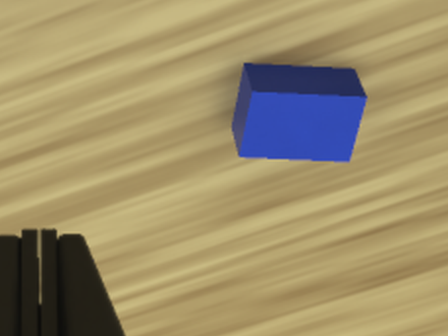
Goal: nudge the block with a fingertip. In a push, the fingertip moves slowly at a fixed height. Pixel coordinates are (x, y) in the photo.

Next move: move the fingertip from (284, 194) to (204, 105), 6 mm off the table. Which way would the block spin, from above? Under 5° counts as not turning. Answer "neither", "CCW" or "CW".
CW
